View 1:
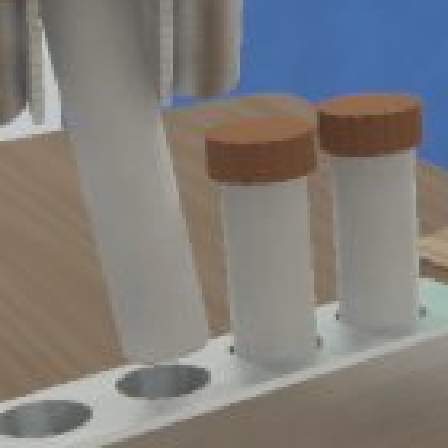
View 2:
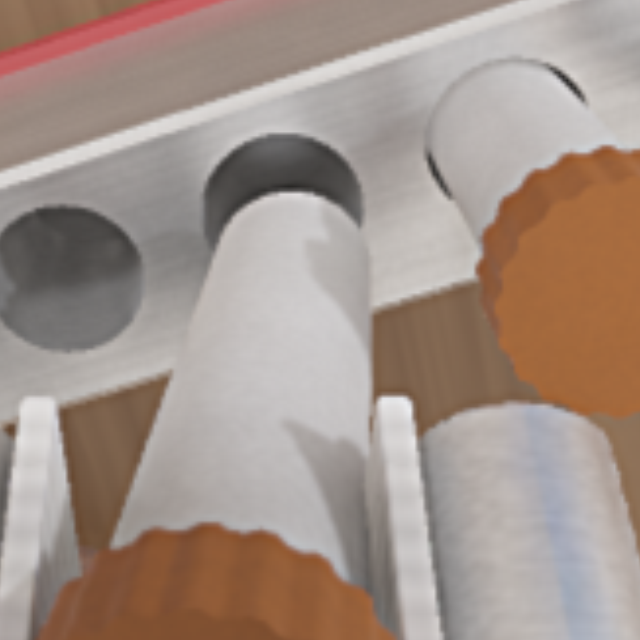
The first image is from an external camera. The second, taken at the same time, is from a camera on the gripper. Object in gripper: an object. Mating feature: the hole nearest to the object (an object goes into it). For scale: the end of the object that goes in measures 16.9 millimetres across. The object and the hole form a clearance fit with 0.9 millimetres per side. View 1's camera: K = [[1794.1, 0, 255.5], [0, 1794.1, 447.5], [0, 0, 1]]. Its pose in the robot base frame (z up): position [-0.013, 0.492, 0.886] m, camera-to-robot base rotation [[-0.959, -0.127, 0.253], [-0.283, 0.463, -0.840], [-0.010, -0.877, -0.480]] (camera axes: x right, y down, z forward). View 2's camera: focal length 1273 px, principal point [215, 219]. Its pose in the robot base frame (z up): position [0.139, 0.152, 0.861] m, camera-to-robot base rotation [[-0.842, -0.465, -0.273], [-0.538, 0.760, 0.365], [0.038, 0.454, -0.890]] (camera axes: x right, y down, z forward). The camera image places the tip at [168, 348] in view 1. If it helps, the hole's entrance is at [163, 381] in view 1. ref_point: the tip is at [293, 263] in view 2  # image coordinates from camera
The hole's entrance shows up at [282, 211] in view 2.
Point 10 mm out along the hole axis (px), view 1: [158, 332]
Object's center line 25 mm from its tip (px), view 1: [138, 223]
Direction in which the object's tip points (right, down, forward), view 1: [0.20, 0.91, 0.37]
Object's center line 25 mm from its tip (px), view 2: [277, 356]
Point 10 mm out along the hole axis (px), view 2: [286, 243]
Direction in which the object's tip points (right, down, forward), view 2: [0.12, -0.30, 0.95]
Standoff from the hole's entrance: 7.5 mm
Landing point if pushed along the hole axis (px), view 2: [289, 238]
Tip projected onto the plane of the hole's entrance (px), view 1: [171, 385]
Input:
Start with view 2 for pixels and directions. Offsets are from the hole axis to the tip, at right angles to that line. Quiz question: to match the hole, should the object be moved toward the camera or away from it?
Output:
Toward it
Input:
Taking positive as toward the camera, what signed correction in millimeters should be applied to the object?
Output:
+3.4 mm
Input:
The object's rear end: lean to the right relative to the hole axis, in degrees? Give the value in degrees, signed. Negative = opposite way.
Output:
-6
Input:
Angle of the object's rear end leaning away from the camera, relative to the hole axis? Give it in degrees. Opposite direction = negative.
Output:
-4
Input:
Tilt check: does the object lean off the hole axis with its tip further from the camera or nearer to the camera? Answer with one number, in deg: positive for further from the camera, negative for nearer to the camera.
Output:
4
